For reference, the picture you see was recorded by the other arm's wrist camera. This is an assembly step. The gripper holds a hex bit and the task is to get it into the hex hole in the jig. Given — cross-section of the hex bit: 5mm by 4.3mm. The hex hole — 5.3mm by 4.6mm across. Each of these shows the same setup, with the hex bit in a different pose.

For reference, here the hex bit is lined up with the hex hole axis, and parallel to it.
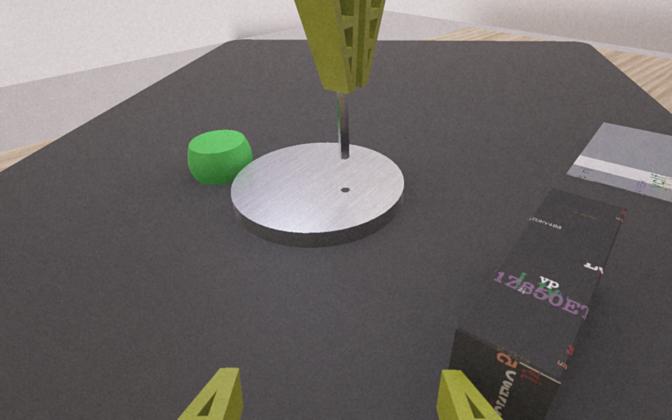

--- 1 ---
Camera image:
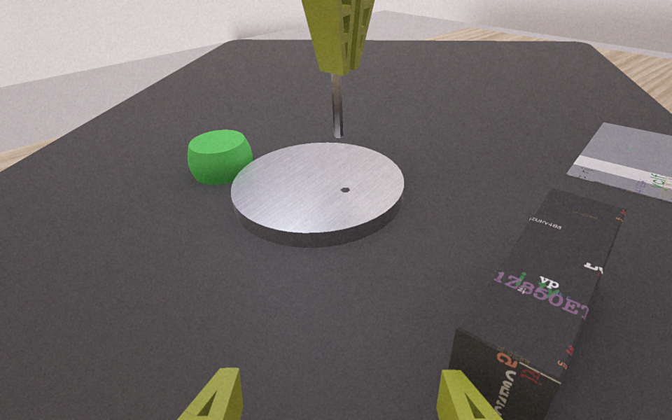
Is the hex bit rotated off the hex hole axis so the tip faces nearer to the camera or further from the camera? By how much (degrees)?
0°
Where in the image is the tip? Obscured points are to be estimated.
[338, 136]
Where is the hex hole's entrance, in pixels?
[345, 189]
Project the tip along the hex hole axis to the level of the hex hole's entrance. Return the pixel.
[339, 168]

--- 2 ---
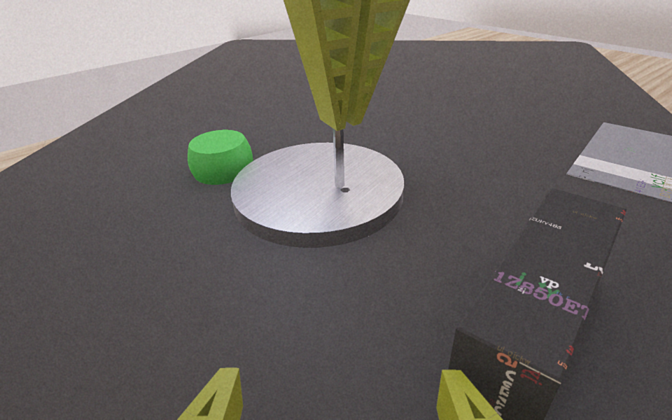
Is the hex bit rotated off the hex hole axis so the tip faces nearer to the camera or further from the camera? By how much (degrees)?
Nearer, 3°
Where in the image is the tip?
[339, 186]
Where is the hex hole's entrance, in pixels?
[345, 189]
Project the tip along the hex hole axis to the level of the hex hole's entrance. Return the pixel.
[339, 187]

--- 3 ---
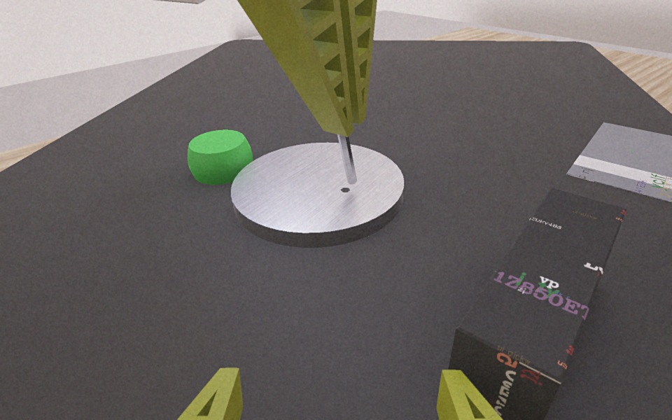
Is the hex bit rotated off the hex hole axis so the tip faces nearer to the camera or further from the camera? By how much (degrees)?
Further, 11°
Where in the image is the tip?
[352, 181]
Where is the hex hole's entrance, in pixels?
[345, 189]
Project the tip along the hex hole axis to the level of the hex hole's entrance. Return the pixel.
[352, 189]

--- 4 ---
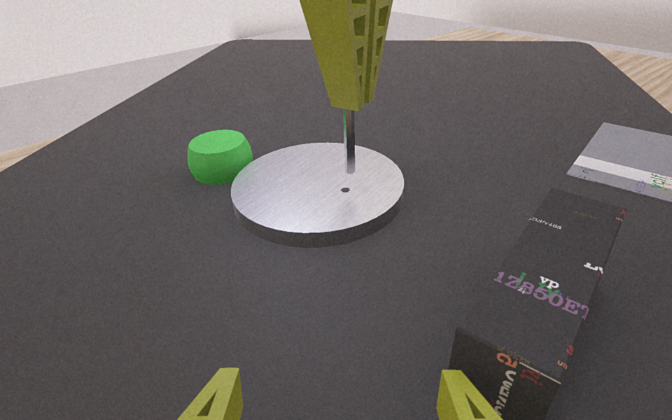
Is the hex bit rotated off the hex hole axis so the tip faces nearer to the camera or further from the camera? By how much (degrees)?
0°
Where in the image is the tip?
[350, 172]
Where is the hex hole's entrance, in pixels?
[345, 189]
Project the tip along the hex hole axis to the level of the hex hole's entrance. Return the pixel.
[350, 191]

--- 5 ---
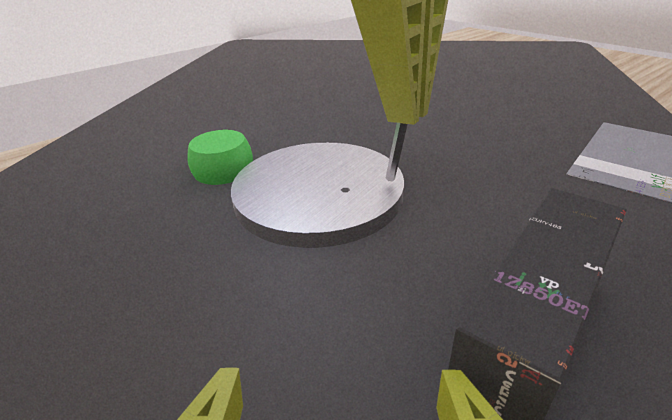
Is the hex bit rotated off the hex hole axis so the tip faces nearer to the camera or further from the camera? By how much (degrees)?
Further, 3°
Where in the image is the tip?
[390, 179]
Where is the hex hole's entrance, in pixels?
[345, 189]
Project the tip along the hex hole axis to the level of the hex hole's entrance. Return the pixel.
[389, 184]
